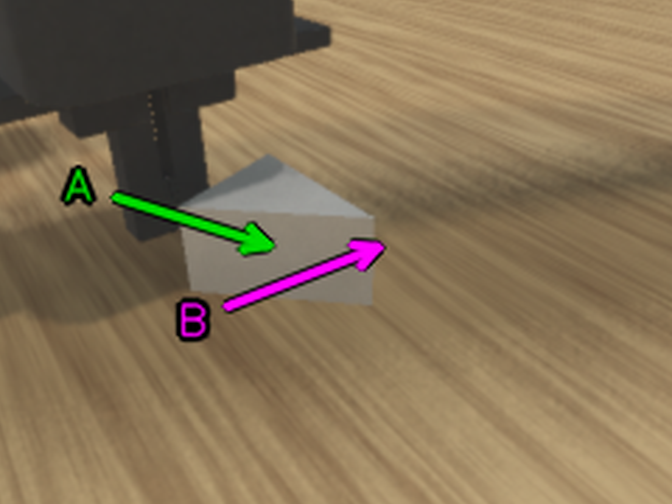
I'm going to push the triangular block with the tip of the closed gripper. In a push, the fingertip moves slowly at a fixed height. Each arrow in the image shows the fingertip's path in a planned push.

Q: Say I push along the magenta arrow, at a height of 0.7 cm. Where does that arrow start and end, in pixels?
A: From [227, 306] to [378, 247]

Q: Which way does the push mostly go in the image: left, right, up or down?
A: right

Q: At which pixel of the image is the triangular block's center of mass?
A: [274, 233]

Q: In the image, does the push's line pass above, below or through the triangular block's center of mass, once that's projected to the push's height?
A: Below it

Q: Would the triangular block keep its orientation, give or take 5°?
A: No.
